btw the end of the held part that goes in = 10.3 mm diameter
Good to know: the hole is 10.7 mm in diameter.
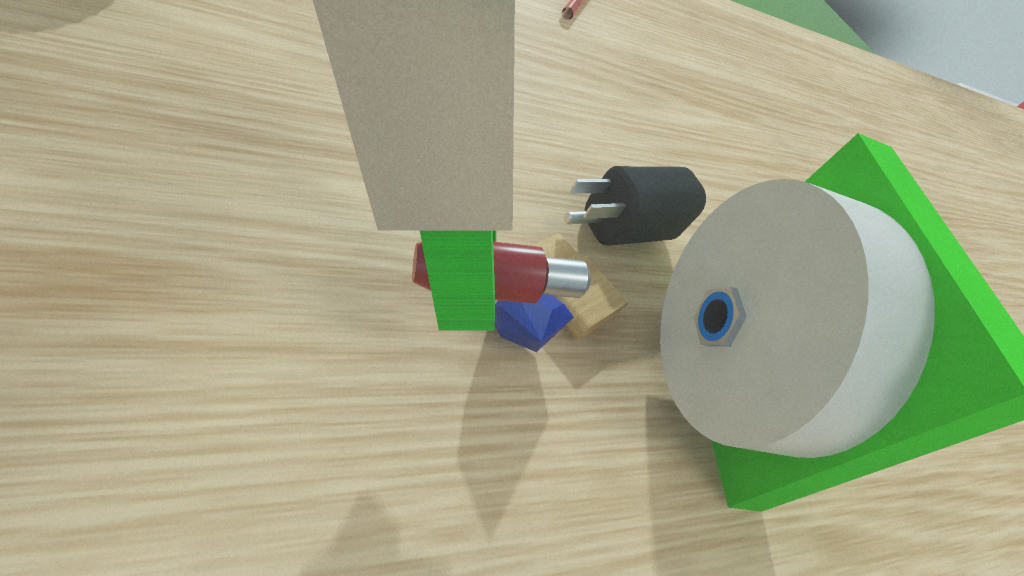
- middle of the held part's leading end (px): [585, 279]
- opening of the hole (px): [715, 316]
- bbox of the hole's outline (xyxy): [703, 298, 727, 333]
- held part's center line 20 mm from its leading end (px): [515, 272]
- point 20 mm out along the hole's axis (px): [658, 301]
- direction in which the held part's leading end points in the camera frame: [0.96, 0.09, 0.26]
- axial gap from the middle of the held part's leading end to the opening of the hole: 44.8 mm
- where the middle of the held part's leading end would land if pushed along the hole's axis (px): [719, 313]
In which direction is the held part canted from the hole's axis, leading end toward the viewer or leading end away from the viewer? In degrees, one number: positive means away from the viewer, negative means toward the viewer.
-1
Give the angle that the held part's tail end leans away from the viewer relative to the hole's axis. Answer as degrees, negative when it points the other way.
1
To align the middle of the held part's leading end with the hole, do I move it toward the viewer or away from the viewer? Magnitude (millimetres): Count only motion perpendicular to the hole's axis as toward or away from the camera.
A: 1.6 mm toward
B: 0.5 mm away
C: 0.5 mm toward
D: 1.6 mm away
D
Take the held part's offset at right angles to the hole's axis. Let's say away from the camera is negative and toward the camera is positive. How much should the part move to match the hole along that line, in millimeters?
-1.6 mm
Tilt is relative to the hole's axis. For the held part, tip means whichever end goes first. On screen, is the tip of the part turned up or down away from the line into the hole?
up
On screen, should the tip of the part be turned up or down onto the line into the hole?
down
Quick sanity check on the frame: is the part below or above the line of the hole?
Above
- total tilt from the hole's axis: 8°
